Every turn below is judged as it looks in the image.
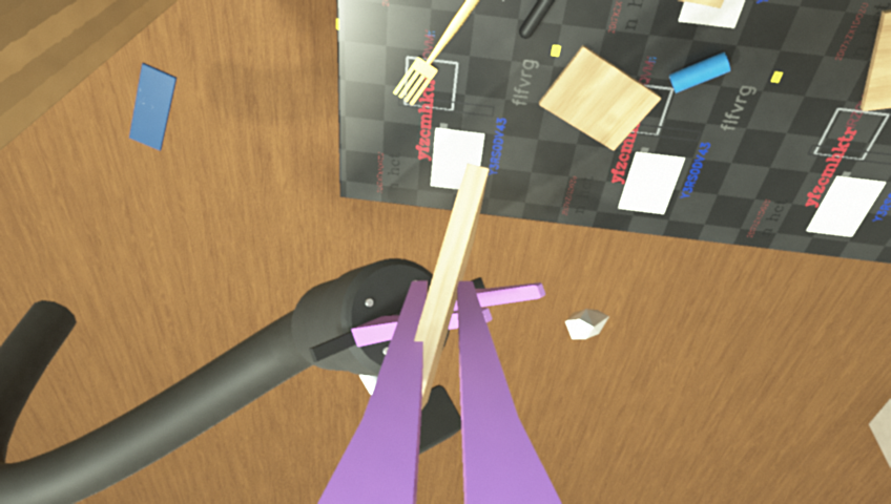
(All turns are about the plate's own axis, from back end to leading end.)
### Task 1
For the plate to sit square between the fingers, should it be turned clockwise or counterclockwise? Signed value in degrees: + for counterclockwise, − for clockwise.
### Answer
16
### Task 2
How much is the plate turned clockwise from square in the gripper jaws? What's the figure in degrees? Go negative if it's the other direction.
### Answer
16
